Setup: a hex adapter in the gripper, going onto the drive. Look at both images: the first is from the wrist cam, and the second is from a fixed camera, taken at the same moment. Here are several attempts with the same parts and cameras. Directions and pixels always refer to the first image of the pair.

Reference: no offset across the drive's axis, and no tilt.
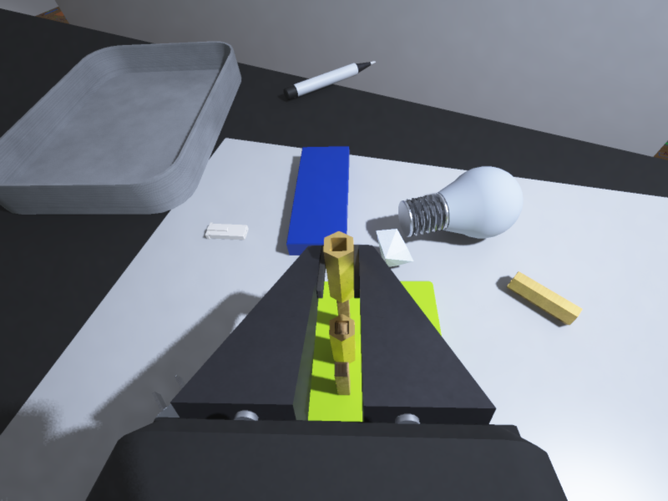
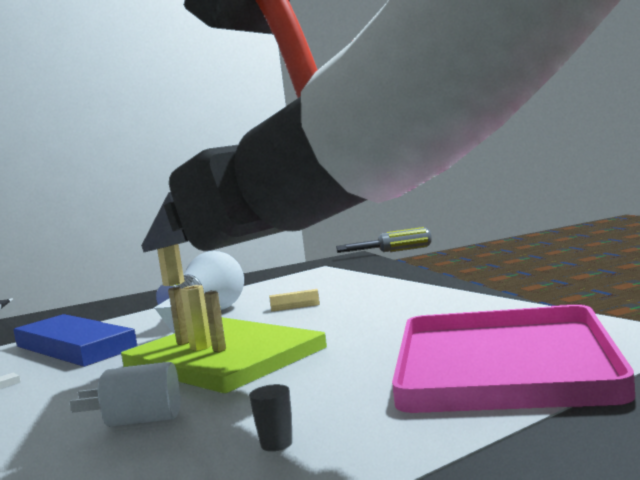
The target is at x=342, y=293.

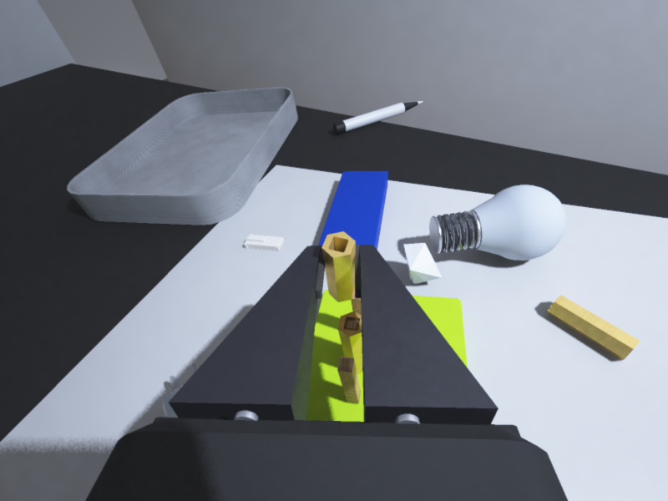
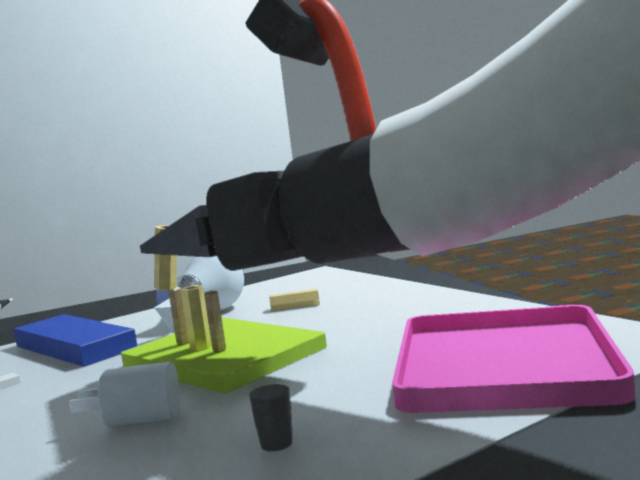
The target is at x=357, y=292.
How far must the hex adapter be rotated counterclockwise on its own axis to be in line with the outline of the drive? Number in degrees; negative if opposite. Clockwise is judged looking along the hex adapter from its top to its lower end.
9
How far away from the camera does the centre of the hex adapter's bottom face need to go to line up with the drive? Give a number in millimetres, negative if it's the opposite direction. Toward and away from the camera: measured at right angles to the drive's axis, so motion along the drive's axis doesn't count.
-1.2
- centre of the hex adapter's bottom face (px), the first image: x=342, y=290
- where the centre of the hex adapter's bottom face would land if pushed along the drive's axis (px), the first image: x=342, y=292
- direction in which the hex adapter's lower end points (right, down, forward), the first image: [0.06, 0.58, 0.81]

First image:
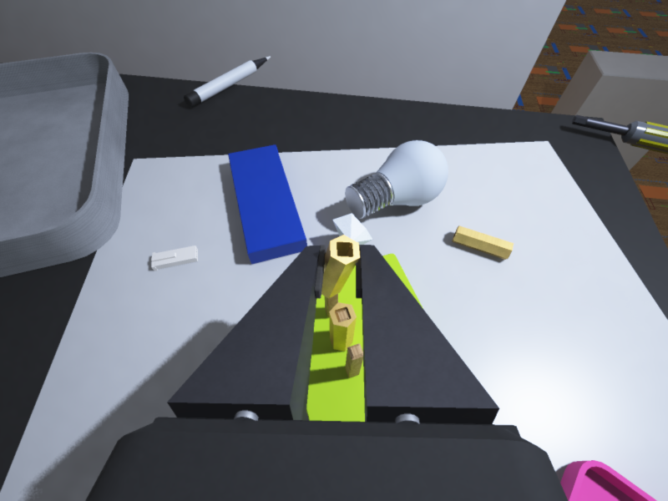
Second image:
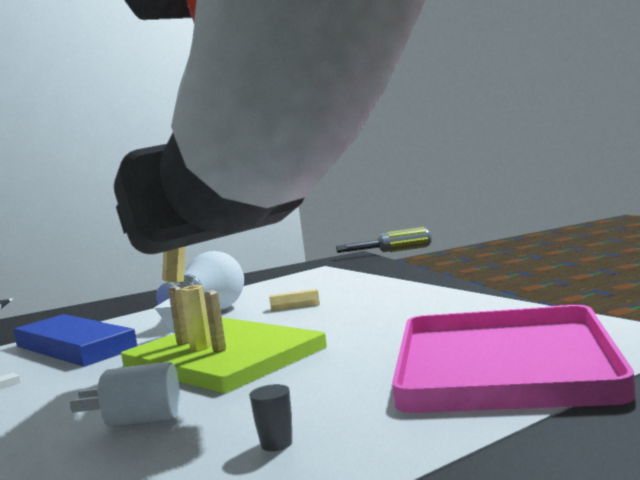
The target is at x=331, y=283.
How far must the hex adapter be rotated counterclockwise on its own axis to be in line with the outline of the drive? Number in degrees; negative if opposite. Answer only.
16
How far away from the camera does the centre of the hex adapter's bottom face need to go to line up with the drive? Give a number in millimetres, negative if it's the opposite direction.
4.0
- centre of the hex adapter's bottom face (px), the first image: x=328, y=285
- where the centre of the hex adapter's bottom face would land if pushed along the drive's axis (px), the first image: x=328, y=290
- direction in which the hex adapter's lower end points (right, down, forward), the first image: [-0.19, 0.47, 0.86]

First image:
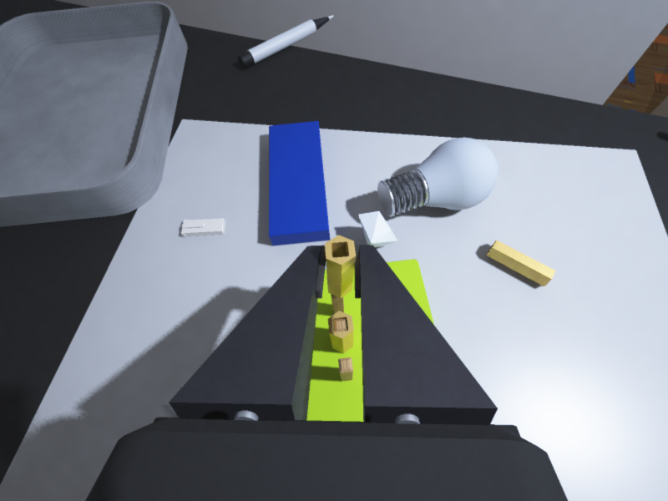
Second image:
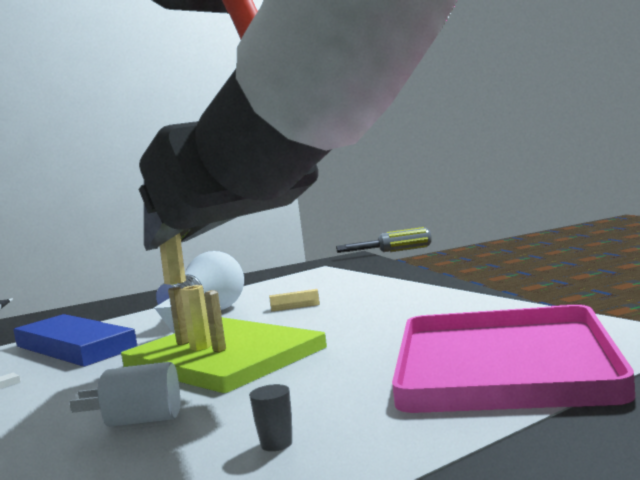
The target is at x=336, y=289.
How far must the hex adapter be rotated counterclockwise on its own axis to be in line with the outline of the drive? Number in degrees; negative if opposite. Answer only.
1
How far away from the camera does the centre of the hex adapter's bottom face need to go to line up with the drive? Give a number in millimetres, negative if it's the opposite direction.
-0.8
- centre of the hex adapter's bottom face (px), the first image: x=339, y=285
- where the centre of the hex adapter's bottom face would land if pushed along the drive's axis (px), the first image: x=339, y=287
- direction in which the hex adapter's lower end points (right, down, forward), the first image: [0.01, 0.47, 0.88]

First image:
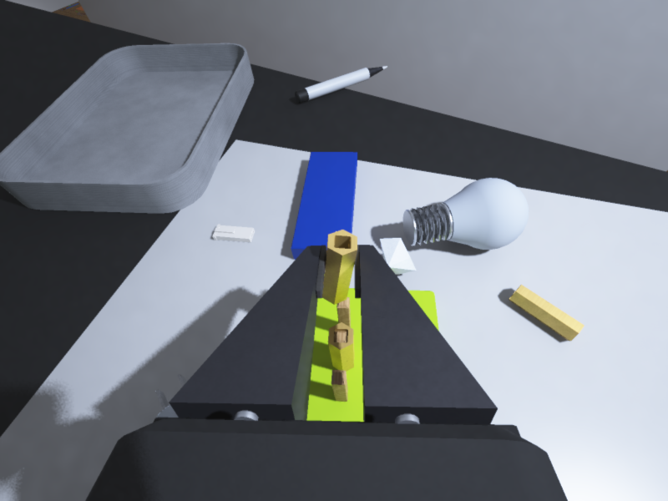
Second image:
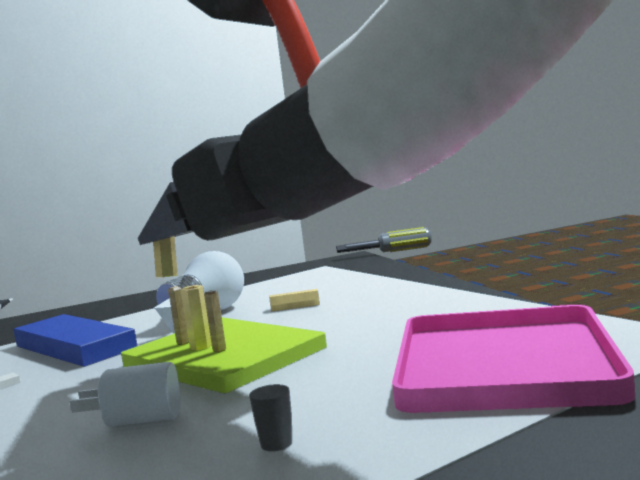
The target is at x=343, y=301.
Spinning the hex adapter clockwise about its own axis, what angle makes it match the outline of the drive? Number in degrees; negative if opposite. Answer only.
2
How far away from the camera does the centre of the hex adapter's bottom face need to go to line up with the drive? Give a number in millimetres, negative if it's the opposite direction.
-1.1
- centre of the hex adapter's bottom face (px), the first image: x=334, y=292
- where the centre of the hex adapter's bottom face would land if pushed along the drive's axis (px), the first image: x=335, y=300
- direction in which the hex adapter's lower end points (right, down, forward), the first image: [-0.08, 0.63, 0.77]
